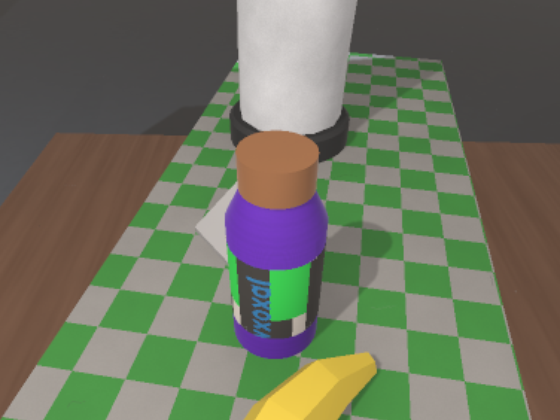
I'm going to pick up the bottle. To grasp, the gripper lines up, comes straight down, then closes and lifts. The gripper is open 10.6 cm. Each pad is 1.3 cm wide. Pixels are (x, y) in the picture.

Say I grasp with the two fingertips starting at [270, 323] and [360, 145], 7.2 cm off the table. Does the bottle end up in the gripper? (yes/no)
no
